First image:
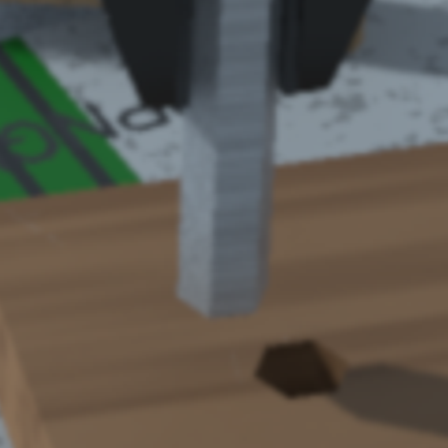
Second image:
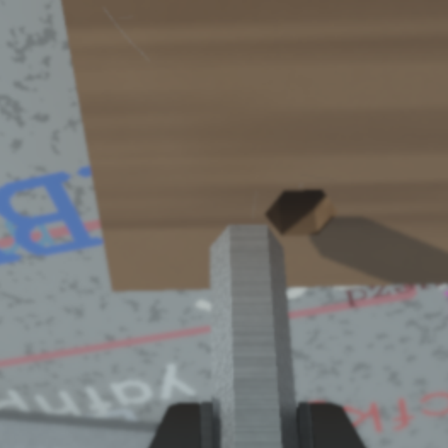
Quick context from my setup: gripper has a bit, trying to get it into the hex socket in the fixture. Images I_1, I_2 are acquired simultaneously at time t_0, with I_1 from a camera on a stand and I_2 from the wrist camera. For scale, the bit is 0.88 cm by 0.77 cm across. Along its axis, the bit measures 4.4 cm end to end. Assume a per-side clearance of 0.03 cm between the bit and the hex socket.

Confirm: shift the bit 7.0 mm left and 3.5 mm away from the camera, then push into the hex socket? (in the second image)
No. That move goes the wrong way. Shift the bit 7.0 mm right and 3.5 mm away from the camera. Then guide it straight in.
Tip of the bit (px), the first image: [222, 295]
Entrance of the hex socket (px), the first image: [301, 369]
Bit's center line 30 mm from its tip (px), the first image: [233, 34]
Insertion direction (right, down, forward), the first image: [-0.04, 0.70, 0.71]
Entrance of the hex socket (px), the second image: [301, 213]
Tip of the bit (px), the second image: [246, 244]
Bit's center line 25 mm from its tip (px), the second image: [254, 421]
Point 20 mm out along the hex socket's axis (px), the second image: [313, 336]
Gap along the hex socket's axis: 8.1 mm
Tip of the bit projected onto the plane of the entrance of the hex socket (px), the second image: [244, 198]
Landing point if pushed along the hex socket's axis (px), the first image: [220, 360]
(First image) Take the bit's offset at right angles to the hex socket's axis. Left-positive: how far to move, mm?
-7.8 mm
